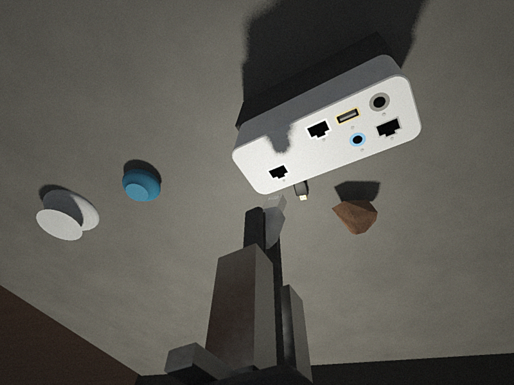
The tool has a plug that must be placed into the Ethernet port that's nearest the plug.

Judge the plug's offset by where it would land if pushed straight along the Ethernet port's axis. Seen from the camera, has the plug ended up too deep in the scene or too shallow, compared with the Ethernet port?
Too deep
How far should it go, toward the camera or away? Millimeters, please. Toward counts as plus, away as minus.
+1.7 mm
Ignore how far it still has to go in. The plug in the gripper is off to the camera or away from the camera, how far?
Away from the camera, 1.7 mm.
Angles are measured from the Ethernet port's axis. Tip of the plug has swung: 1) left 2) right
2
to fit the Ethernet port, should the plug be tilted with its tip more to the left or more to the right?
left
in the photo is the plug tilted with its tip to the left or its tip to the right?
right
